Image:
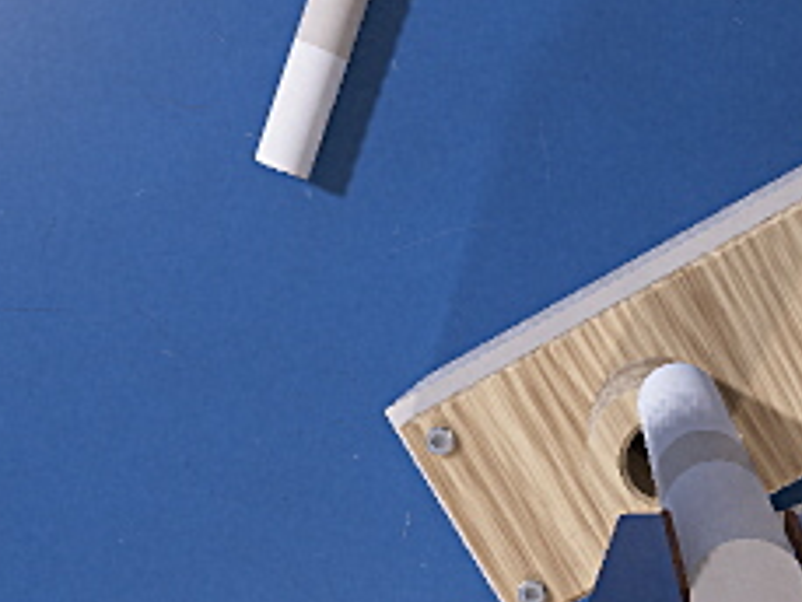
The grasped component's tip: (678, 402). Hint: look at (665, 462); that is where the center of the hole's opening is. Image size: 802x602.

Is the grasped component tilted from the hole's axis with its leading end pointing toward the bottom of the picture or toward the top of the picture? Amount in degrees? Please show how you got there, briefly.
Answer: Leading end at (678, 402)
50 mm back along its center line: (712, 502)
If it were straight, that would be at (698, 455)
The difference has a component of 47.2 px toward the bottom of the picture
At about 8.76 px/mm, that's 47.2 / 8.76 = 5.4 mm
Its back end leans asin(5.4 / 50) = 6° that way, so its leading end points toward the top of the picture
So: Up, 6°
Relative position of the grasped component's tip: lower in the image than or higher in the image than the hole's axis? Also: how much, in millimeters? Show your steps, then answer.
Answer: Leading end at (678, 402), hole at (665, 462)
Gap along the axis ≈ 7.2 mm
Pushed straight in, it lands at (676, 397)
Its miss has a component of 65.0 px toward the top of the picture
Scale that way ≈ 6.59 px/mm
Offset = 65.0 / 6.59 = 9.9 mm
So: Higher, 9.9 mm
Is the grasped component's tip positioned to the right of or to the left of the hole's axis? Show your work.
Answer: Leading end at (678, 402), hole at (665, 462)
Gap along the axis ≈ 7.2 mm
Pushed straight in, it lands at (676, 397)
Its miss has a component of 11.9 px right
Scale that way ≈ 6.64 px/mm
Offset = 11.9 / 6.64 = 1.8 mm
So: Right
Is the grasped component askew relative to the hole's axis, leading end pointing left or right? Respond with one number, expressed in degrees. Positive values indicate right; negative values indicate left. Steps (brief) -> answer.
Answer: Leading end at (678, 402)
50 mm back along its center line: (712, 502)
If it were straight, that would be at (698, 455)
The difference has a component of 14.3 px right
At about 8.87 px/mm, that's 14.3 / 8.87 = 1.6 mm
Its back end leans asin(1.6 / 50) = 2° that way, so its leading end points left
So: -2
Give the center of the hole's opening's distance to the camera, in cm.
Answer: 22.3 cm
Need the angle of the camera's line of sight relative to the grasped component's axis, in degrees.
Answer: 14°
